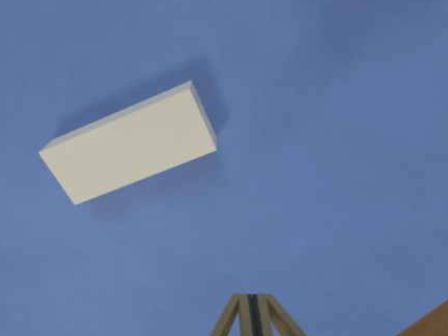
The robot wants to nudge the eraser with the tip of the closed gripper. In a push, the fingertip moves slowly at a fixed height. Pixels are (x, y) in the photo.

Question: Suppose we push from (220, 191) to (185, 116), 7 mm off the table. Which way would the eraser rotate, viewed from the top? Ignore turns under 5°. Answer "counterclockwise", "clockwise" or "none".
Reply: counterclockwise
